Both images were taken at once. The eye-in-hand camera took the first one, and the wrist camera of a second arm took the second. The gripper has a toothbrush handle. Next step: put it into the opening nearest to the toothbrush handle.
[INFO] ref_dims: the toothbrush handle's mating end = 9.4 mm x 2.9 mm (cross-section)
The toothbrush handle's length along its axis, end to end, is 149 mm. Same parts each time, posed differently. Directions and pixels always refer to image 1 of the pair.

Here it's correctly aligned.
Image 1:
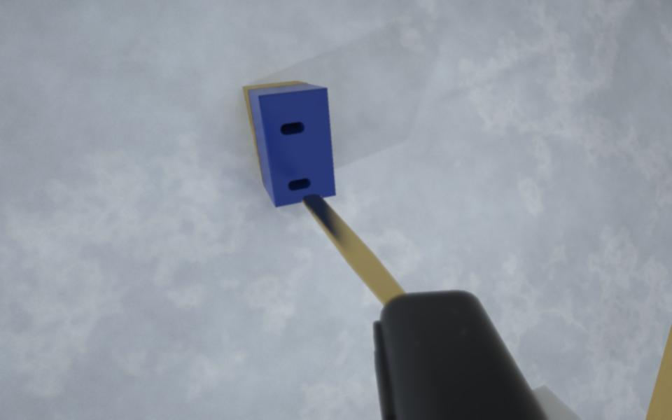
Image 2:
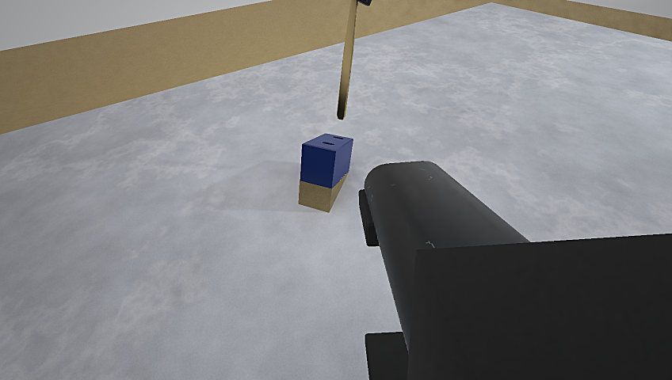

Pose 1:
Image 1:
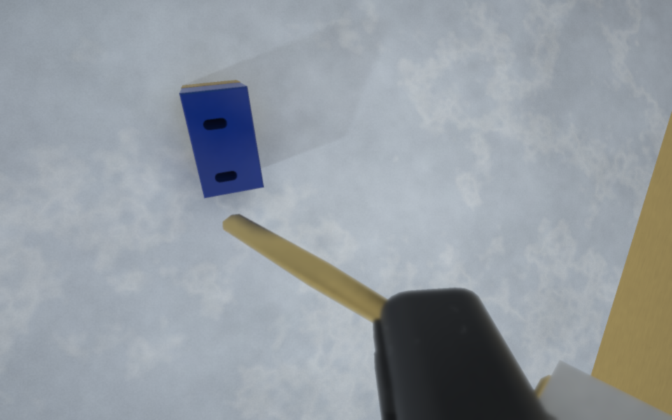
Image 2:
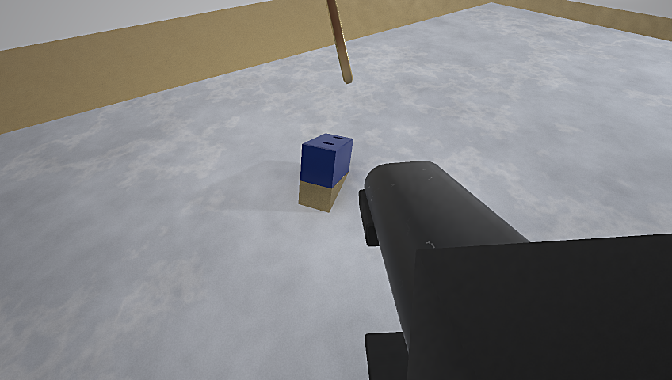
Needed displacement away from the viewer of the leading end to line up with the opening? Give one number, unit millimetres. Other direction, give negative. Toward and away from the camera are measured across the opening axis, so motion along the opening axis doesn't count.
-3
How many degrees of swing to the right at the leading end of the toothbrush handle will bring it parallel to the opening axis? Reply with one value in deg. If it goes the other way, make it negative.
22
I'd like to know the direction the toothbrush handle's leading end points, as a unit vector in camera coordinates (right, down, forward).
[-0.66, -0.26, 0.71]

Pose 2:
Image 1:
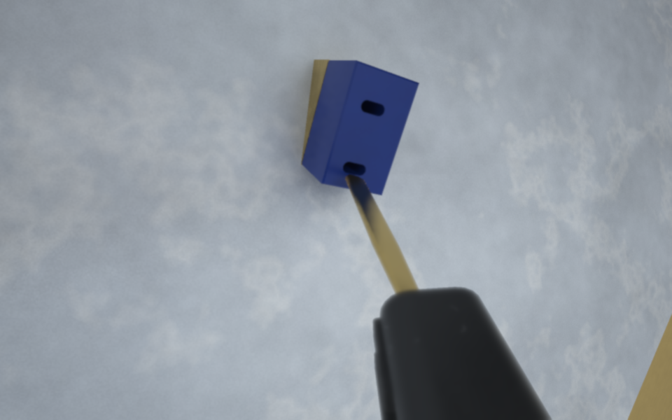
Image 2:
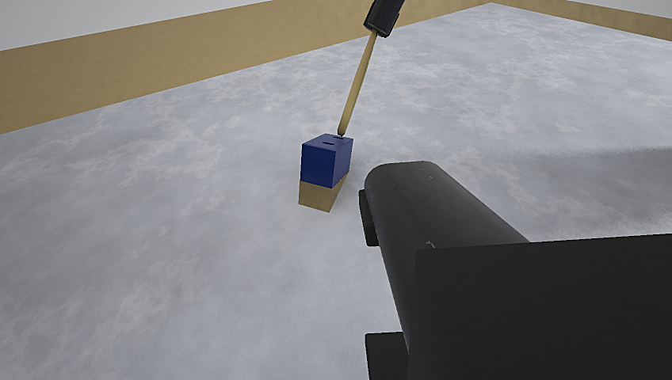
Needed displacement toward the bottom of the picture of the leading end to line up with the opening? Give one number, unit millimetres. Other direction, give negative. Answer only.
-3
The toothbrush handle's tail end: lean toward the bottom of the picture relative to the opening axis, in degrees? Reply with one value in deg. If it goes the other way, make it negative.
4
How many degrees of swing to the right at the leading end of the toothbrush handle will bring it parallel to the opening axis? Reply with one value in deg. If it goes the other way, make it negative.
-12
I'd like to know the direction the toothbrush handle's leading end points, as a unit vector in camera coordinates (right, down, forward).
[-0.12, -0.45, 0.88]
